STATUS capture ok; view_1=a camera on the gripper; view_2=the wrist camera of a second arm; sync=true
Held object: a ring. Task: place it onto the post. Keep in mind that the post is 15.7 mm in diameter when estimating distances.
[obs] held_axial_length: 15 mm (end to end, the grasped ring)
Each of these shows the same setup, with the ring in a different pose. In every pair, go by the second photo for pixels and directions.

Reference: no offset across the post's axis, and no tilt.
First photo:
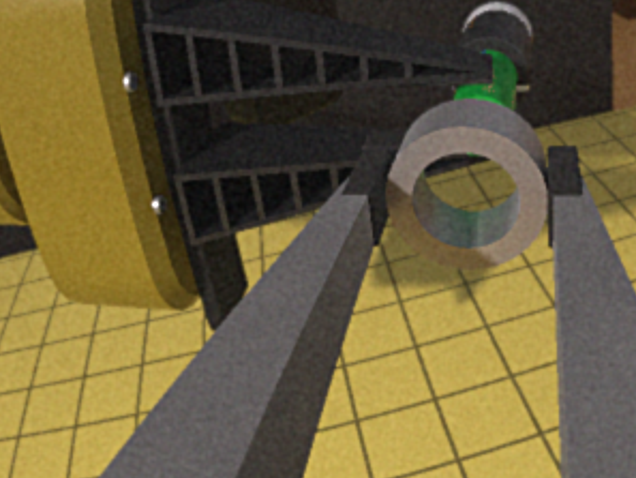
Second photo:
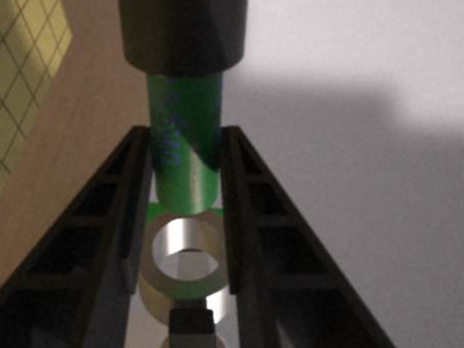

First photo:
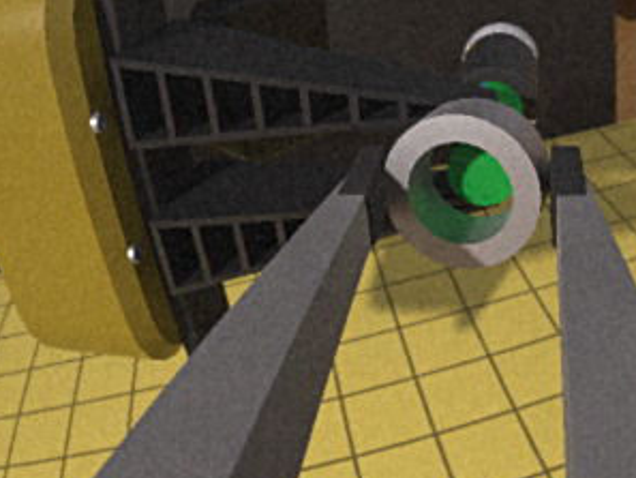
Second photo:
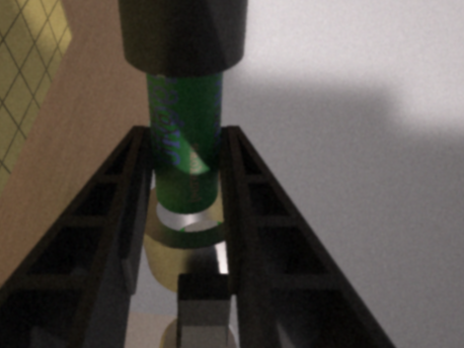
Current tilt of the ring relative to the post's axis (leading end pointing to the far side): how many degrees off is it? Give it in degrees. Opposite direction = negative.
9.2
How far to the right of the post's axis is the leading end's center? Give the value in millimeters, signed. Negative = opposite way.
2
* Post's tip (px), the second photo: (187,190)
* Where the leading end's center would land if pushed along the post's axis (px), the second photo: (196,193)

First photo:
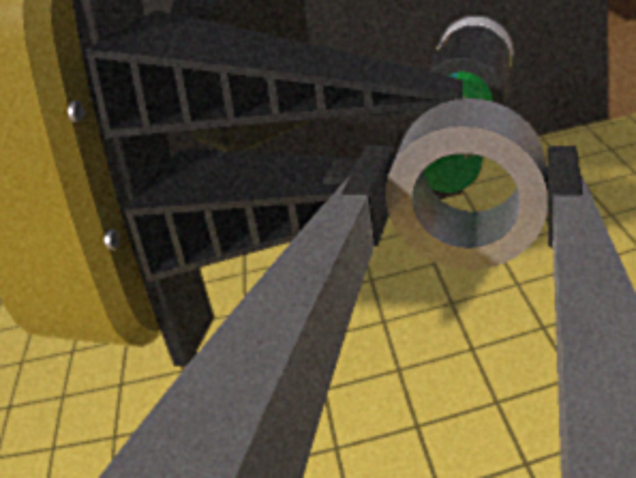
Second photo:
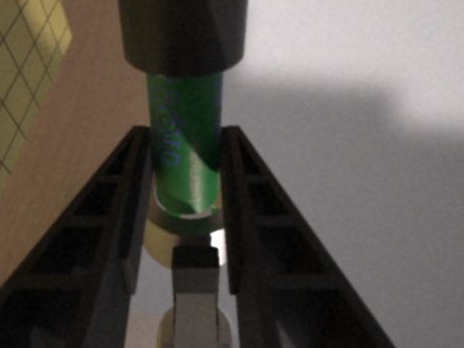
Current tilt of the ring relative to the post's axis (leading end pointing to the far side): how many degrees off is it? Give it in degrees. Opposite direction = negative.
0.0
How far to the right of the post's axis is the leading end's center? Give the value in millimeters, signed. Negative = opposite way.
1
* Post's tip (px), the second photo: (187,190)
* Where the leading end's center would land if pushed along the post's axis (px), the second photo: (191,173)
